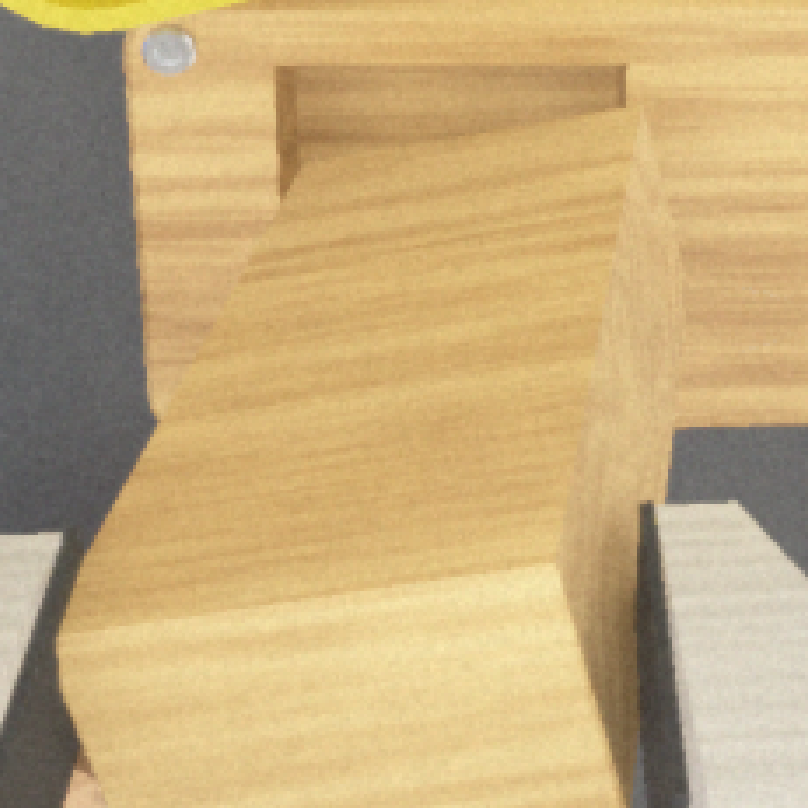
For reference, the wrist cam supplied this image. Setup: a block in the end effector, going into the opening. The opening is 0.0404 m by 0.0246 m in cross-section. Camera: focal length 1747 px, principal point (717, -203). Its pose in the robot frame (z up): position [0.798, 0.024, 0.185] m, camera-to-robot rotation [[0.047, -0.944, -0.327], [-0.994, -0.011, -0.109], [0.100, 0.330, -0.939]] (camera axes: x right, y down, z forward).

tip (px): (497, 224)
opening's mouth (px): (452, 158)
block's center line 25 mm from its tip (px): (455, 356)
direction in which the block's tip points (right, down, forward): [0.05, -0.29, 0.95]
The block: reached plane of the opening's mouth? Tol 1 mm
no
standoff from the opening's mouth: 9.5 mm
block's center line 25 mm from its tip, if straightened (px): (492, 364)
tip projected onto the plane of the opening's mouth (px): (499, 180)
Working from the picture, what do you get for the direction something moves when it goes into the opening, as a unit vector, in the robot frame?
[0.00, 0.00, -1.00]
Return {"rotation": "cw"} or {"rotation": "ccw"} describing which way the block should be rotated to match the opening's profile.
{"rotation": "cw"}
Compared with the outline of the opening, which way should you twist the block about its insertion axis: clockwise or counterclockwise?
Twist it clockwise.
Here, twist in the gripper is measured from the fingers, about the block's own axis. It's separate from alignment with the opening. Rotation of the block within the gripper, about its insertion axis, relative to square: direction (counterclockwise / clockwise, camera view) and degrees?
counterclockwise, 15°
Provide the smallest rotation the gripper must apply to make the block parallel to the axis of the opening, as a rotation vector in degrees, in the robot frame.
[9, -2, 0]
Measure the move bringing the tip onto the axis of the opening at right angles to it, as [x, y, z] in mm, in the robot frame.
[3.1, 5.4, 0.0]
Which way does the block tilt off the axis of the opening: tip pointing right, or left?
right
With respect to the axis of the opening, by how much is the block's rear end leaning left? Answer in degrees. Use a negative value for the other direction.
9
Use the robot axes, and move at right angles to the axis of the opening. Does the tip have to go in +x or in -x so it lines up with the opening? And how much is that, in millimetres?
3.1 mm +x
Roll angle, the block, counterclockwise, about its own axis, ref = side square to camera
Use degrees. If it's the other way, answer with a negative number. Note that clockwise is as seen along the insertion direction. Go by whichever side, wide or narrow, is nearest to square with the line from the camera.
30
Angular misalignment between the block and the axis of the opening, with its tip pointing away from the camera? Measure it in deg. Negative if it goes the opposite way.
1
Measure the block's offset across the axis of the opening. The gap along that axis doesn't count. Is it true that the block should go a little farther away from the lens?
No
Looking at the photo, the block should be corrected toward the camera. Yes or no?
Yes
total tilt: 9°
